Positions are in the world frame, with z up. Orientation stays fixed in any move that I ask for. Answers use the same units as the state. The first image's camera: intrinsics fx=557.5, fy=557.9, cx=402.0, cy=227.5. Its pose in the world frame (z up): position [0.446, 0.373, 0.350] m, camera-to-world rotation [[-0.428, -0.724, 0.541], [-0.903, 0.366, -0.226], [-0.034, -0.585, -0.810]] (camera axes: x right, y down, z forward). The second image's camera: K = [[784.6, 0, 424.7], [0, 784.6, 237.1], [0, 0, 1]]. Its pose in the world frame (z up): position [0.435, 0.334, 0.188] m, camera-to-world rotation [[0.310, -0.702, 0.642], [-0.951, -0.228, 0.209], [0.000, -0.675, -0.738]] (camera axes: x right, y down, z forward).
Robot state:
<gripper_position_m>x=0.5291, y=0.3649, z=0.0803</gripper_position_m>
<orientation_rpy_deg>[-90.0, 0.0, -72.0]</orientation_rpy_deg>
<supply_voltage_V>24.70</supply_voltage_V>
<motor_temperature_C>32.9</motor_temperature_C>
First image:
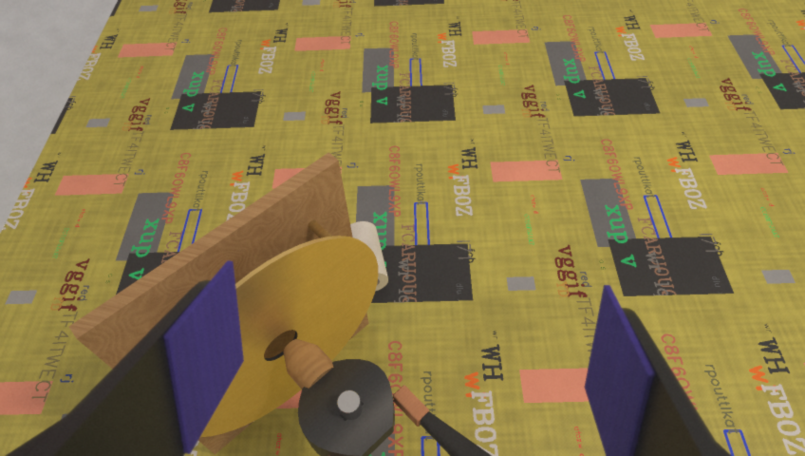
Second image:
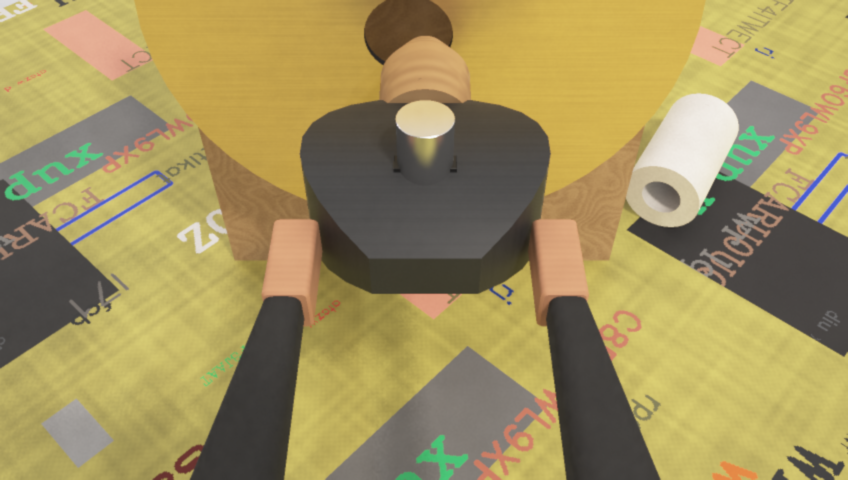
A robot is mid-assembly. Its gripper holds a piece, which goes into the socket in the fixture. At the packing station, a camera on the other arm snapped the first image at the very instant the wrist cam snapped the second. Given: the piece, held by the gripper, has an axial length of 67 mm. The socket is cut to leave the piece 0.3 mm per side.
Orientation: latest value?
[-90.0, 0.0, -72.0]

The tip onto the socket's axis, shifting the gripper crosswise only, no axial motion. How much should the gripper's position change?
x=-0.0012, y=0.0037, z=0.0034
